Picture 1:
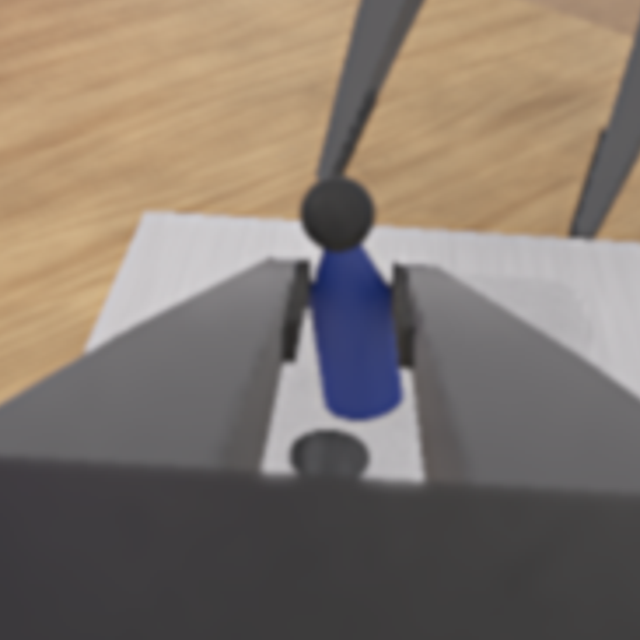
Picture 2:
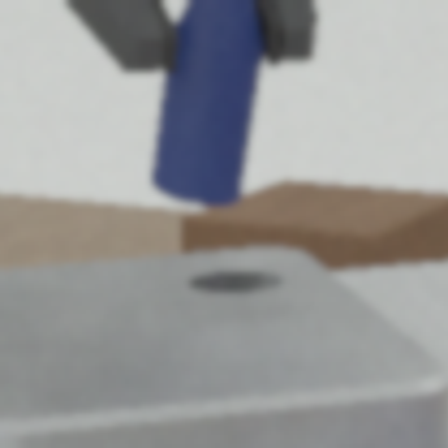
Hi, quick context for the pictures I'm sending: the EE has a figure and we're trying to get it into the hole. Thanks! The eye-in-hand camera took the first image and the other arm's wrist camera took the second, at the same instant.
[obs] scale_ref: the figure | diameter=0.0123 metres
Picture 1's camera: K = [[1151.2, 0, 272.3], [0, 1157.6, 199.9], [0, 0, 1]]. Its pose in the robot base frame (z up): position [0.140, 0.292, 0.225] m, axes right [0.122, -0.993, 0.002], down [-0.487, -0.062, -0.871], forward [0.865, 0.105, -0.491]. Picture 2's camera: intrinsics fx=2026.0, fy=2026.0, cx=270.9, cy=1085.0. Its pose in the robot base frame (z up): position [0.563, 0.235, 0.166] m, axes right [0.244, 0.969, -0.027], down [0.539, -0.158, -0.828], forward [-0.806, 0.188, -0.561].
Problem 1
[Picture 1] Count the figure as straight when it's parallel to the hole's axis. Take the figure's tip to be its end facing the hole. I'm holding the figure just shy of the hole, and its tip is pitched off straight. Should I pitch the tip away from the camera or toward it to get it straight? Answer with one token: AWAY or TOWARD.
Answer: AWAY

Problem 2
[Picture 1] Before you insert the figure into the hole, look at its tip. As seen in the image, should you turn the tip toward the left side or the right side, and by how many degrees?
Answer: The left side, 9 degrees

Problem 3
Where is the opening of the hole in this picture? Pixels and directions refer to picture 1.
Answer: (329,456)

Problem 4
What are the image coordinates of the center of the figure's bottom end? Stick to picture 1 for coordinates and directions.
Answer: (364,401)

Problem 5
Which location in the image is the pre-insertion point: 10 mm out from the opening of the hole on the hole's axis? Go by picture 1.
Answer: (330,406)

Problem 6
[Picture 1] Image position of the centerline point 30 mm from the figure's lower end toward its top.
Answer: (338,219)

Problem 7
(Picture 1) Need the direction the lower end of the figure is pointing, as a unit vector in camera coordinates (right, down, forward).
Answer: [0.15, 0.92, 0.35]

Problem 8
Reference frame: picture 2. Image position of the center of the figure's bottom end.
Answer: (195,192)

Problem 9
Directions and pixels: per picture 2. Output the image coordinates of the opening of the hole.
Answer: (235,281)

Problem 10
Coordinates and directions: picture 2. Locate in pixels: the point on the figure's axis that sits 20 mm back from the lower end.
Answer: (218,29)

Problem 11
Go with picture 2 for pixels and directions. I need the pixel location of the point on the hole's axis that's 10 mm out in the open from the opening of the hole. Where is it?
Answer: (233,203)

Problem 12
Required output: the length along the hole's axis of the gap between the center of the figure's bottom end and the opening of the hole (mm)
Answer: 11.7 mm

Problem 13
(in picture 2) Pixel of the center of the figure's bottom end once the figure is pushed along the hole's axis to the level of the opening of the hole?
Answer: (199,284)

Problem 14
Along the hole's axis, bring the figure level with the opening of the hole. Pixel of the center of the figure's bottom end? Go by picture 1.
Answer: (360,460)

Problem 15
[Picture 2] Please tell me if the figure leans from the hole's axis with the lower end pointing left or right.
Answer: left
